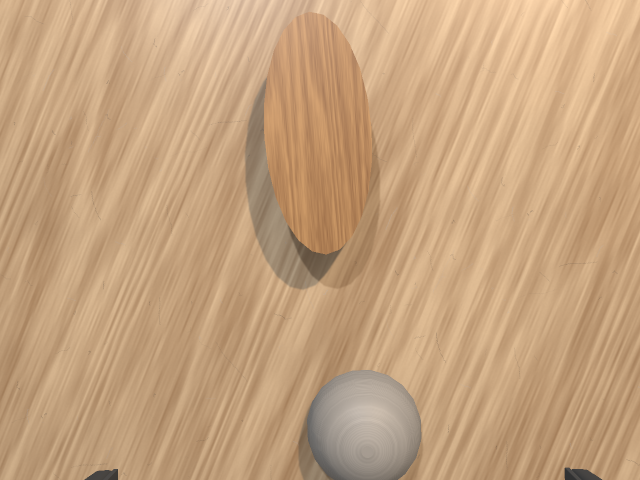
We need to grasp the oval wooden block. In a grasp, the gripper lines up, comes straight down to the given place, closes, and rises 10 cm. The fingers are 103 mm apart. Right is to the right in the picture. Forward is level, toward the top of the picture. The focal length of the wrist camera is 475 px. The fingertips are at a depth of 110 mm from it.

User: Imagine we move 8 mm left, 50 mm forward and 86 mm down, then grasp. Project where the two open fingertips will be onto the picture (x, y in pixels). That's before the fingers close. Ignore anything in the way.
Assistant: [193, 252] and [442, 248]

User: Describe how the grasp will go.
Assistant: It slips out as the fingers close.

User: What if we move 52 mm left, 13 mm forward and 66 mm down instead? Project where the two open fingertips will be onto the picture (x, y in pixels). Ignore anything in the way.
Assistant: [62, 351] and [335, 348]

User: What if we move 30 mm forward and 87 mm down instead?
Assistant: [214, 301] and [462, 298]

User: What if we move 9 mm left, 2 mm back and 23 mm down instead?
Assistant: [125, 444] and [492, 443]

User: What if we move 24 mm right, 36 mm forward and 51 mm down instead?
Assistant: [257, 296] and [564, 292]
